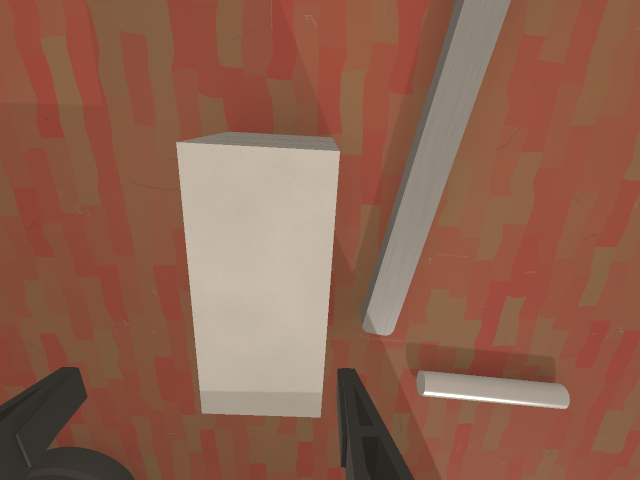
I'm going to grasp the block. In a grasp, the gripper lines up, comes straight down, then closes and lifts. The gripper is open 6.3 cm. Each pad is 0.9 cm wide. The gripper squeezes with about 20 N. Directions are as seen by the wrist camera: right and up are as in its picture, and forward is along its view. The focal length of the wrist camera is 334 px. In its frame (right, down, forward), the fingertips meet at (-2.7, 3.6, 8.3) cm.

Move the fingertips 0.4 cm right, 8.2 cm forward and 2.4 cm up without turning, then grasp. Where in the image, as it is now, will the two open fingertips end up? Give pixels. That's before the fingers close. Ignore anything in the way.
(208, 263) and (335, 264)

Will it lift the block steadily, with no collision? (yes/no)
yes

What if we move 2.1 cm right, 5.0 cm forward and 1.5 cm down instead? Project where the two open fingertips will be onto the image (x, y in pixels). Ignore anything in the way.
(225, 366) and (383, 366)

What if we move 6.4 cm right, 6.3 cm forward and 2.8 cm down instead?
(332, 384) and (475, 384)

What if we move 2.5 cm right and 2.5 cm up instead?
(183, 280) and (435, 281)
